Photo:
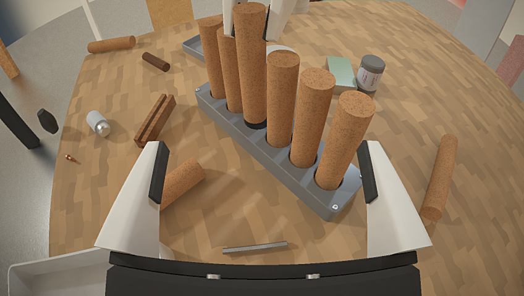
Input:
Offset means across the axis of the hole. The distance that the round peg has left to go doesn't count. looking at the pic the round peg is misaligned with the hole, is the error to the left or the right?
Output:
to the left
